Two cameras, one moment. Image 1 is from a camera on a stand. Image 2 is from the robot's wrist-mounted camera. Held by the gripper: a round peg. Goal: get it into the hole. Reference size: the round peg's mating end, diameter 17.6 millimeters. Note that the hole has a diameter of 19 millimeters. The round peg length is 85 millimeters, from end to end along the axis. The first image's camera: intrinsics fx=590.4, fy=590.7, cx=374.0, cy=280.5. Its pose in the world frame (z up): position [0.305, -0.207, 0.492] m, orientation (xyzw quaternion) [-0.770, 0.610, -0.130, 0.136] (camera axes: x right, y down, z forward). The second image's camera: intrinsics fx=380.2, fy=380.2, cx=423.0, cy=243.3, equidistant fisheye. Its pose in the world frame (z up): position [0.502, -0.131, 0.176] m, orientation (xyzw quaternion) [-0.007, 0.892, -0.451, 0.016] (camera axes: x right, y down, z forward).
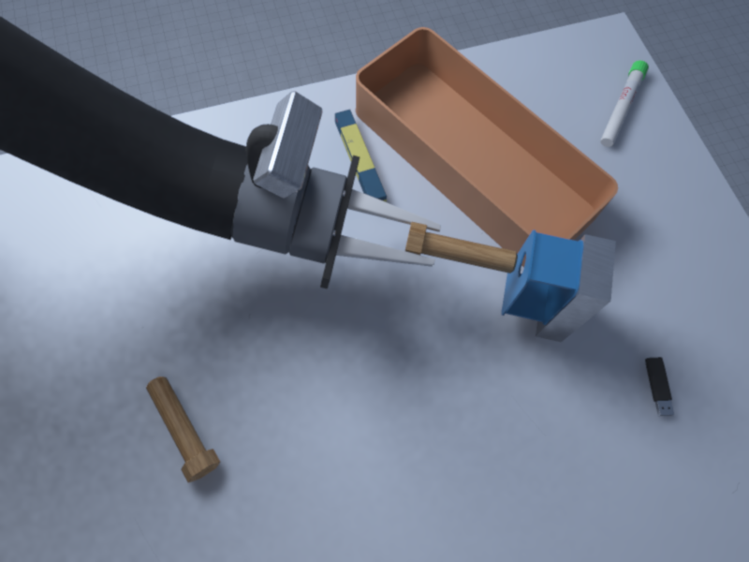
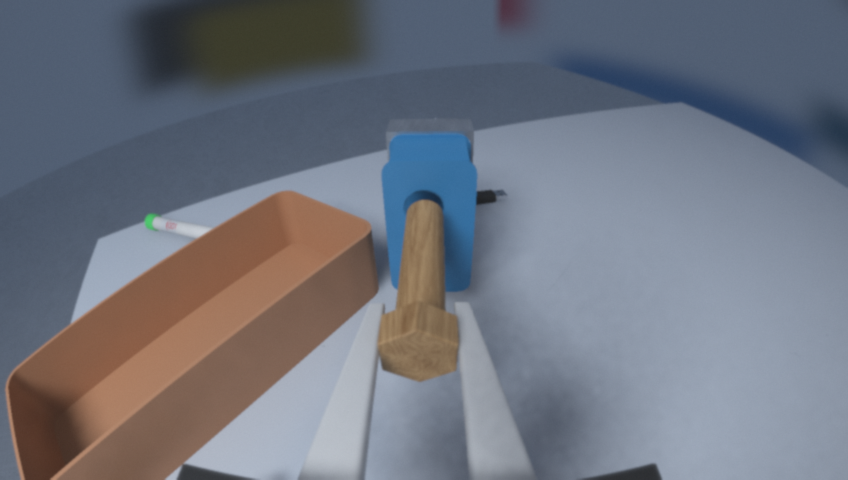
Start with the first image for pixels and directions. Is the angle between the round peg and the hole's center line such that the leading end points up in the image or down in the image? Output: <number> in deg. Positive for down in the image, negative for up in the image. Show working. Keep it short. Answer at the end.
Leading end at (515, 262)
50 mm back along its center line: (451, 248)
If it were straight, that would be at (451, 248)
The difference has a component of 0.0 px up in the image
At about 1.3 px/mm, that's 0.0 / 1.3 = 0.0 mm
Its back end leans asin(0.0 / 50) = 0° that way
So: 0
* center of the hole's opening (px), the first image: (522, 264)
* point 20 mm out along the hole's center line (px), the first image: (496, 258)
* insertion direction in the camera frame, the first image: [0.97, 0.22, -0.05]
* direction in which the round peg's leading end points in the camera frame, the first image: [0.97, 0.22, -0.05]
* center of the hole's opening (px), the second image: (424, 208)
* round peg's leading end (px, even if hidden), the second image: (425, 213)
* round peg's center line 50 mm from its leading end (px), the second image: (421, 284)
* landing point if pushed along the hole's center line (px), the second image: (425, 207)
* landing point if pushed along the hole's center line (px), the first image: (522, 264)
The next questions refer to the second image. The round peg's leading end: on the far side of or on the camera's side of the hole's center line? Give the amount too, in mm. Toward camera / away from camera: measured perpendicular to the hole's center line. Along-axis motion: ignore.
camera's side, 0.5 mm
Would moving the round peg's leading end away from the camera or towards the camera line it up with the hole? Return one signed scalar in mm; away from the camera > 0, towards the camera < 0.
0.5
